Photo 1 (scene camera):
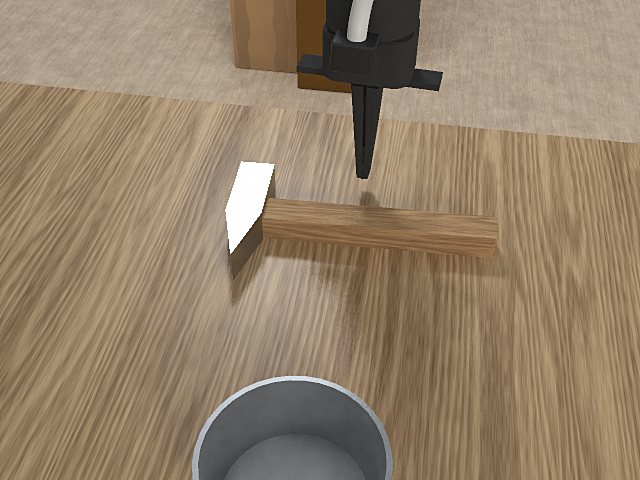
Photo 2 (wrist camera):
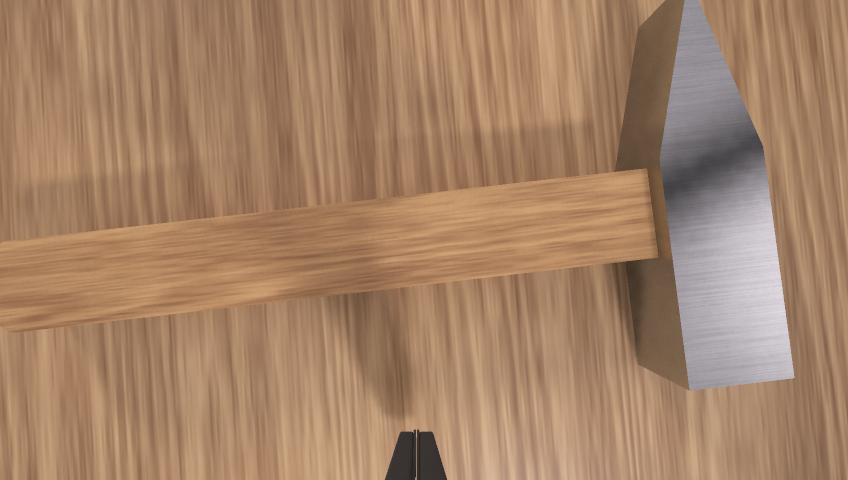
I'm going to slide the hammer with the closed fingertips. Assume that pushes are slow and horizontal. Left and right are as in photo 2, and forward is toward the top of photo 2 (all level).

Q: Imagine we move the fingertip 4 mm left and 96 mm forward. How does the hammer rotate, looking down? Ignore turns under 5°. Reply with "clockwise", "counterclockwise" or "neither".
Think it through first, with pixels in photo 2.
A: The push goes from (416, 454) to (404, 155).
In photo 2, it goes mostly up.
The center of mass is at (653, 225).
The push's line passes left of the center of mass.
Pushing up, left of the center of mass, turns it clockwise.
Answer: clockwise
